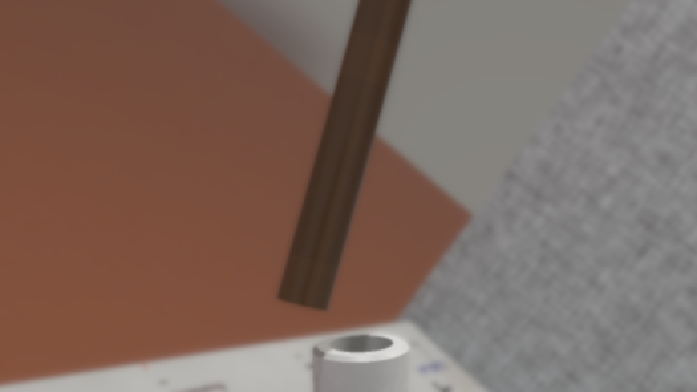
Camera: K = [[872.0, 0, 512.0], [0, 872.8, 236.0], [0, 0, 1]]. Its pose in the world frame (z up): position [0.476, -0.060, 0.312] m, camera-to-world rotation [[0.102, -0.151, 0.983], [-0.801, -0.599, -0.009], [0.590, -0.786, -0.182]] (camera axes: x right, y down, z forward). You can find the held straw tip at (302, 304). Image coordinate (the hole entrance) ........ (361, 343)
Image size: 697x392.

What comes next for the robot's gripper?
Tilt the held straw's back end 16.0° to the left and 9.0° toward the viewer, pivoting on its tip. Move the held straw 4.7 mm to the right and 2.1 mm away from the viewer. Then push it straight in.

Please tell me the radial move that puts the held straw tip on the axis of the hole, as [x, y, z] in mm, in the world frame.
[3.5, -3.1, 2.2]

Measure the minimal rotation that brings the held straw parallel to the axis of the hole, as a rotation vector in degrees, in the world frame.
[-13, -11, 8]

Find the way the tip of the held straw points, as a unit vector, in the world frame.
[-0.23, -0.38, -0.90]

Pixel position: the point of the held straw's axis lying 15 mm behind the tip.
(350, 126)

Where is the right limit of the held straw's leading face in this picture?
(327, 310)

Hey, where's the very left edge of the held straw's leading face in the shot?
(276, 297)

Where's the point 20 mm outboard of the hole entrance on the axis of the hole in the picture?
(358, 106)

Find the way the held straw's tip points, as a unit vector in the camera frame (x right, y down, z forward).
[-0.25, 0.97, -0.06]

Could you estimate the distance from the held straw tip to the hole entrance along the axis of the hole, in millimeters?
4.1

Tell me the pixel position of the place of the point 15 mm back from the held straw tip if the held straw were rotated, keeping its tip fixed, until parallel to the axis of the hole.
(298, 117)

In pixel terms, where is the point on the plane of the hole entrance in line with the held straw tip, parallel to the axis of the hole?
(303, 353)
